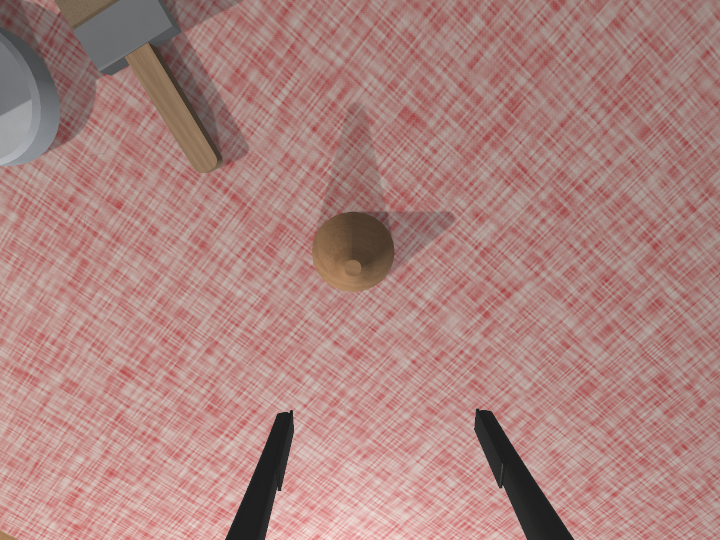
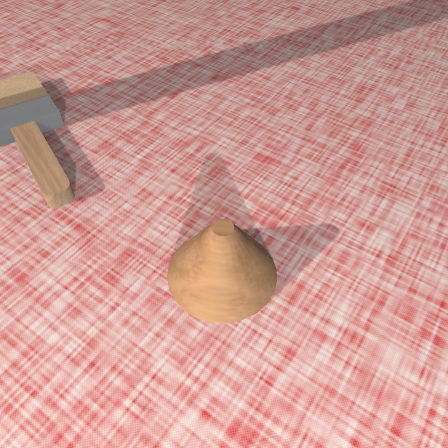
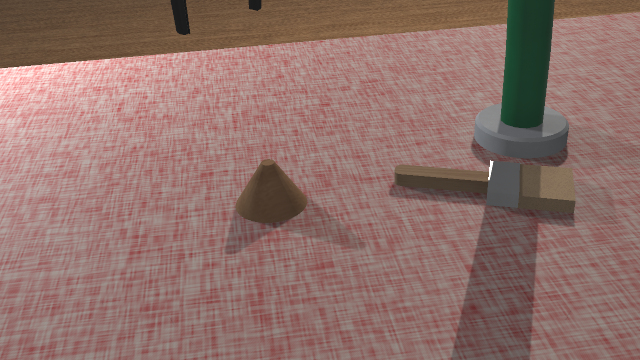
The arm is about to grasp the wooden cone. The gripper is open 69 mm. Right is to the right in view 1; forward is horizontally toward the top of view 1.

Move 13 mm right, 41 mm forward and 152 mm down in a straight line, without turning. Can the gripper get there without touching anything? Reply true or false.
false
